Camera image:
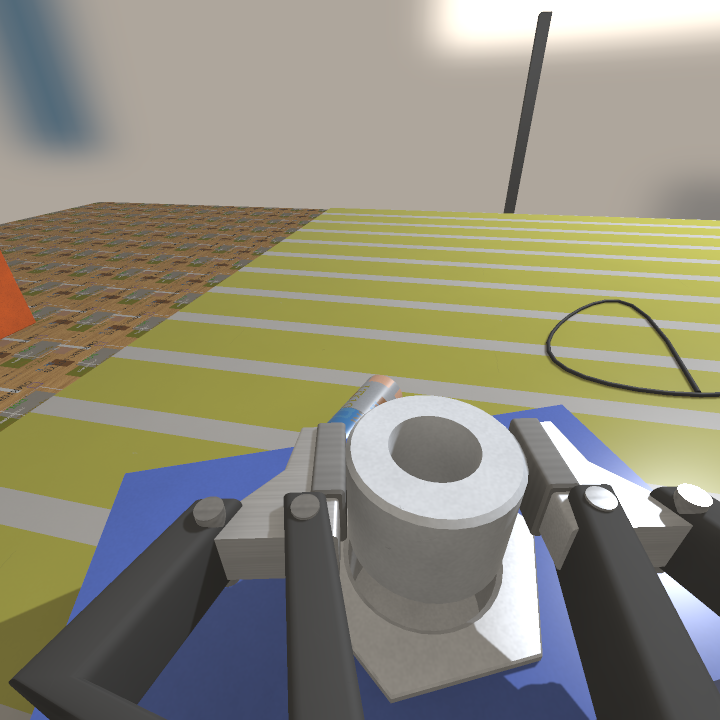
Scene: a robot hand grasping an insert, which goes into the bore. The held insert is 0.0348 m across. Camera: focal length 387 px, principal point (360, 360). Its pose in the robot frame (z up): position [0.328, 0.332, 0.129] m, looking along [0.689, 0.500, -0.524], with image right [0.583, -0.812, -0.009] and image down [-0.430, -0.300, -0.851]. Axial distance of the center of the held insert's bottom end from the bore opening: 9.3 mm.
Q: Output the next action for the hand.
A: It's lined up and straight, so slide it straight in.

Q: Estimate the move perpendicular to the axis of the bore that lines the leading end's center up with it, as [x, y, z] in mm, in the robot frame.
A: [0.1, 0.1, 0.0]

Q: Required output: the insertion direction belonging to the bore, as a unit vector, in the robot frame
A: [0.00, 0.00, -1.00]

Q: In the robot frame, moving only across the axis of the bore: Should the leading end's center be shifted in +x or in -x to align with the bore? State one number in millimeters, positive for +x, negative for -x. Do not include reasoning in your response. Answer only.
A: +0.1

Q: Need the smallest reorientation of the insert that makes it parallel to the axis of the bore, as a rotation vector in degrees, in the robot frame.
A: [0, 0, 0]
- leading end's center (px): (424, 522)
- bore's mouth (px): (421, 546)
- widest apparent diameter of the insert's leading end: 161 px
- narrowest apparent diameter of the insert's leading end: 134 px
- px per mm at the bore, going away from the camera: 3.8
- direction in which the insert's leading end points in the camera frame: [0.01, 0.85, 0.53]
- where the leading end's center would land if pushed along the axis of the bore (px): (421, 547)
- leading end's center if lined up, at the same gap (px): (424, 522)
